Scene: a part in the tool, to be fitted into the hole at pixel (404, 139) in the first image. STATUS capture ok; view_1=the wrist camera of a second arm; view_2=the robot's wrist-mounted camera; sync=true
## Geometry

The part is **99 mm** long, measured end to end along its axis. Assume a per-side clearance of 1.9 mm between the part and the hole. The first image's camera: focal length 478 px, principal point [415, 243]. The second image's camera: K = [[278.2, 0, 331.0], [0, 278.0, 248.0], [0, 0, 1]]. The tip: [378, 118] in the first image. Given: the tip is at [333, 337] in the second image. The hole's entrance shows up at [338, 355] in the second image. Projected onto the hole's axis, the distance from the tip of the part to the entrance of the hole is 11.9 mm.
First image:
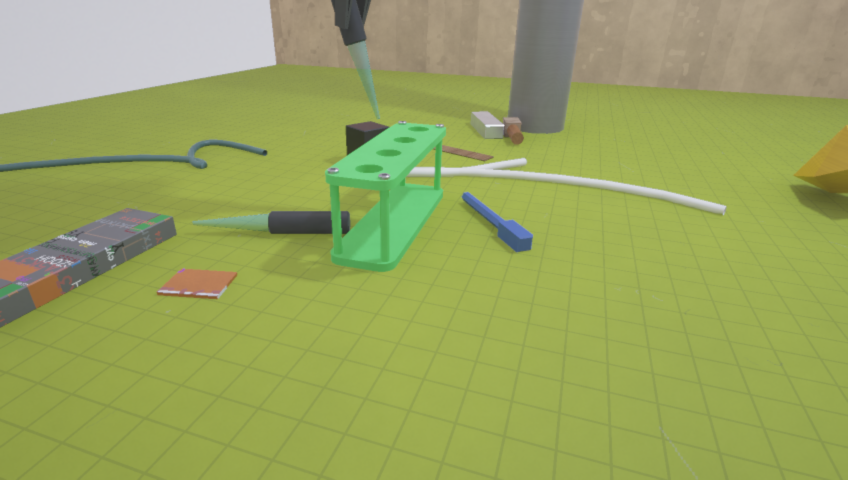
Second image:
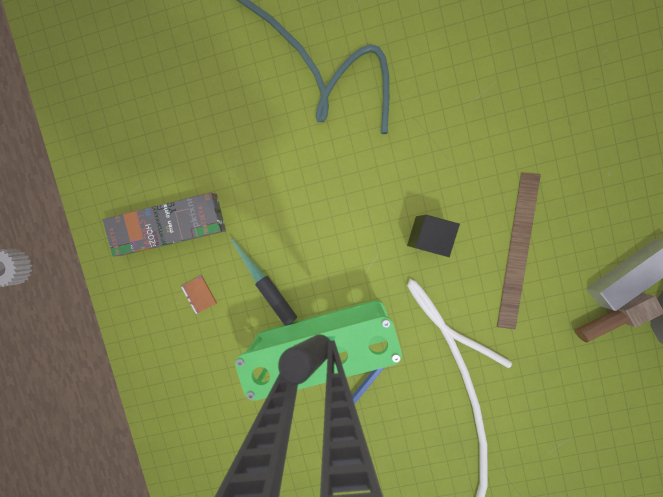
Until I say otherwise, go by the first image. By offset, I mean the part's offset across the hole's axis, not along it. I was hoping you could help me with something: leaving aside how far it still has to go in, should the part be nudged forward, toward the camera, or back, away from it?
forward
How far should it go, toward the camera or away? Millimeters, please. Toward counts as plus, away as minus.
+9 mm
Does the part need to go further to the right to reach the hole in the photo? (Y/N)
Y
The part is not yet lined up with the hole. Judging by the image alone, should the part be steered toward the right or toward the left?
Toward the right
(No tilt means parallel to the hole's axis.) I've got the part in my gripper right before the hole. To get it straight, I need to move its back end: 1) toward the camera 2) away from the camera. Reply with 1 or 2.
1
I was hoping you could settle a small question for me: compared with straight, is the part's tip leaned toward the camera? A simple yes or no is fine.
Yes
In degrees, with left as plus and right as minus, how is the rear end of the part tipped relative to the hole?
+16°
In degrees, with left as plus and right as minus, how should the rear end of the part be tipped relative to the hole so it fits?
-16°
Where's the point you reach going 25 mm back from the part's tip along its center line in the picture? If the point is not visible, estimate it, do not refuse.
[367, 80]
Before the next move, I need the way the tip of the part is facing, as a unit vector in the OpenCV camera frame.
[0.26, 0.88, 0.40]
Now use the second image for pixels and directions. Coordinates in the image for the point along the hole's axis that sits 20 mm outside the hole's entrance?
[337, 368]
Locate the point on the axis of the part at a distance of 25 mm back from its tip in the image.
[327, 341]
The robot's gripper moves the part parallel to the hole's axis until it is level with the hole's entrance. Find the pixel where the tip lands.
[334, 331]
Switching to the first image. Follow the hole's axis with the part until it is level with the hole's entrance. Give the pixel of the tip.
[378, 136]
